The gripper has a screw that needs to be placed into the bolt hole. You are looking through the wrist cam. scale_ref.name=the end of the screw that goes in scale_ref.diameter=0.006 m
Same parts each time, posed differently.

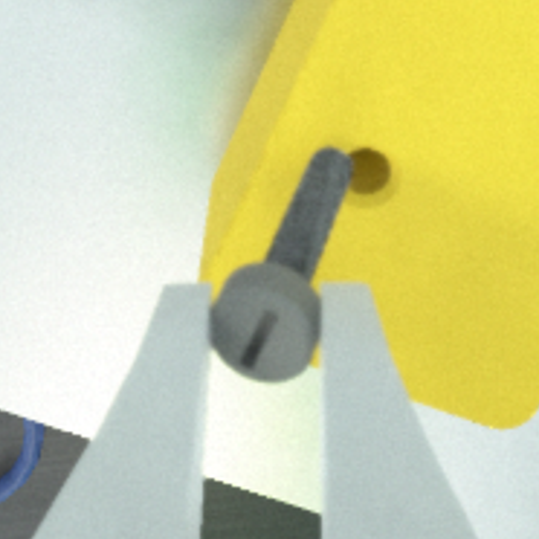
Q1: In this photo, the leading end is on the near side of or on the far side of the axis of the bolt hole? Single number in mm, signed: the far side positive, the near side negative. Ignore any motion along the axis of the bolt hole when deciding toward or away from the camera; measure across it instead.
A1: -4.2

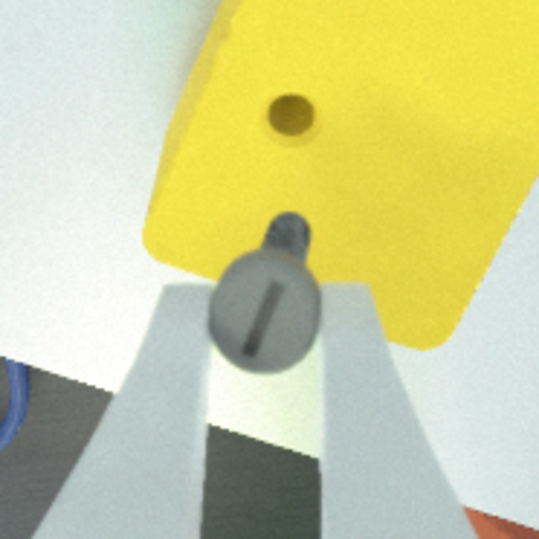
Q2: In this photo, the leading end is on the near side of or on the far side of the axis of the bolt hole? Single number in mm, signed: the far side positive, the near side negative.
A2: 4.7

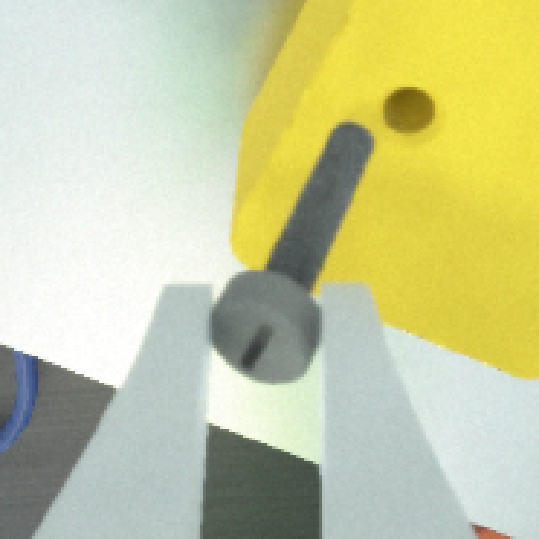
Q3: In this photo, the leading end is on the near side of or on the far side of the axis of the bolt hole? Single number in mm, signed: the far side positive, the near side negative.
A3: -1.6

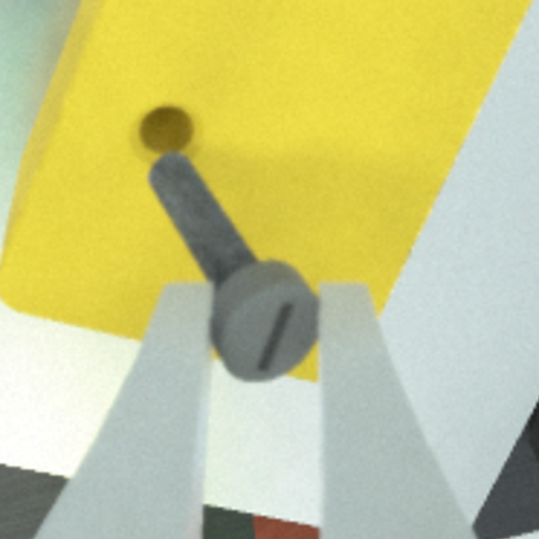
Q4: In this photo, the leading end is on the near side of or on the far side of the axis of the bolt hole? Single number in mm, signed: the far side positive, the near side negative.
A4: 3.4

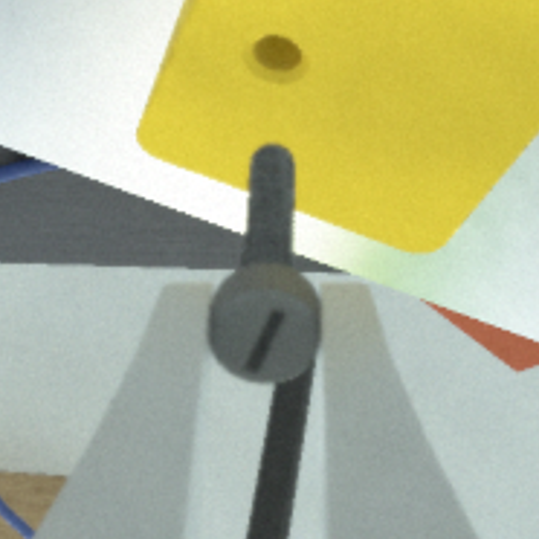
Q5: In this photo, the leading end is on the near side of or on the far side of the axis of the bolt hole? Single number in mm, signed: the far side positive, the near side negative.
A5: 1.4

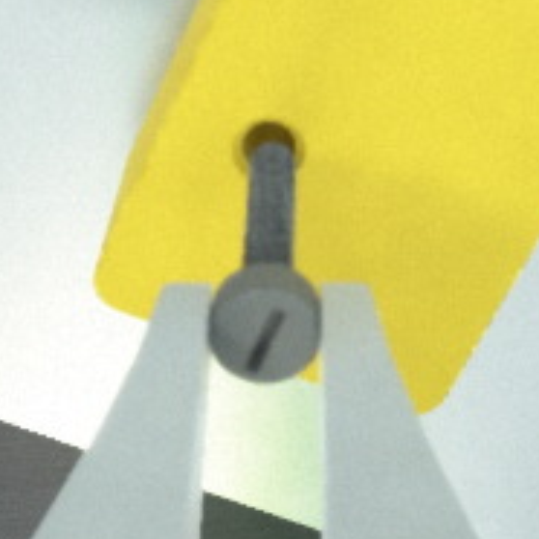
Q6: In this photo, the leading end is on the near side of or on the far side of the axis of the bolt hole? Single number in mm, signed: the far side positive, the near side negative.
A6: 1.5

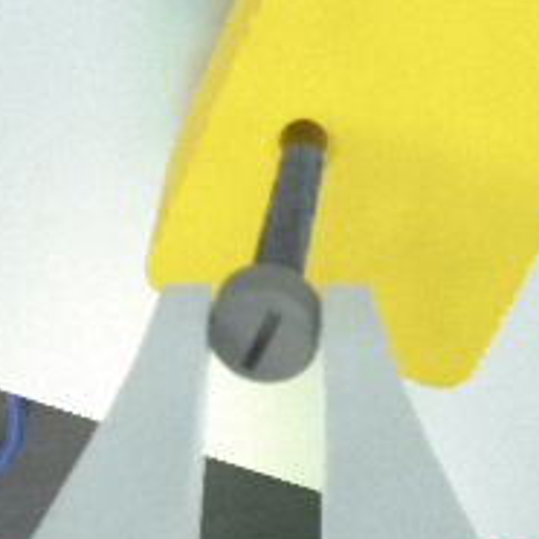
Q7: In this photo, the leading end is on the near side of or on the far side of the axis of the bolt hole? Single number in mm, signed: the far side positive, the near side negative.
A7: -3.9

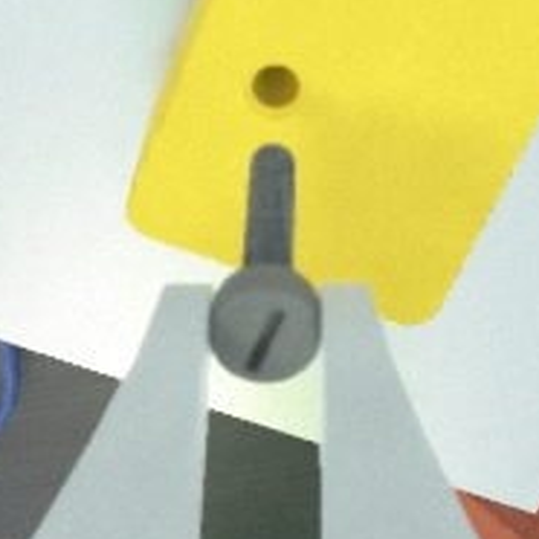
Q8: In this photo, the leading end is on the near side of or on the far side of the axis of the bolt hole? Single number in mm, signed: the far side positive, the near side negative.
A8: 0.0
